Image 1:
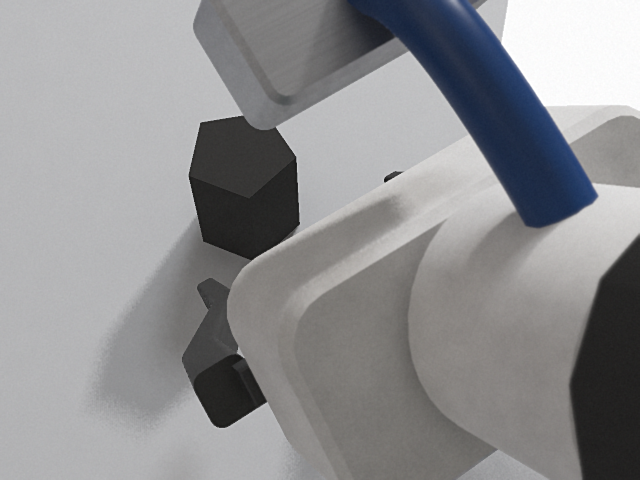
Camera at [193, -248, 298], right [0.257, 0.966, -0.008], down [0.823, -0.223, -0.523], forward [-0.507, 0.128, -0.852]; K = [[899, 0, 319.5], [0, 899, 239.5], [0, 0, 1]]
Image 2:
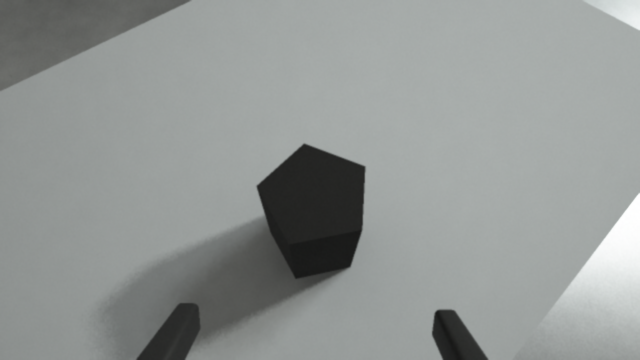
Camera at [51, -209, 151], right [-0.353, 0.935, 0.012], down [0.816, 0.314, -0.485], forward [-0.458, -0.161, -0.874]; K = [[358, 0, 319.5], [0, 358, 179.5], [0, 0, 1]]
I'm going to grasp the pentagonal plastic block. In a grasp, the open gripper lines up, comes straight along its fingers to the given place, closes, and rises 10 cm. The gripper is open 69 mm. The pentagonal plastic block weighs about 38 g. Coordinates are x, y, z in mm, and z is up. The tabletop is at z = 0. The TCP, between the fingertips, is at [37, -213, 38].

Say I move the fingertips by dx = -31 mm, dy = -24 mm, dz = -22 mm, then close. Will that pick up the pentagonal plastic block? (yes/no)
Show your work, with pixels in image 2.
Open fingertips: [201, 226] and [373, 230]
Their height above the table: 16 mm
Way in: clear.
The fingers overlap it by 28 mm from their tips.
Width at the pads: 35 mm
Once gripped, the pads press on it about 20° from head-on.
Weight: about 38 g
Center of mass: [315, 217]
The pads can hold that.
Answer: yes
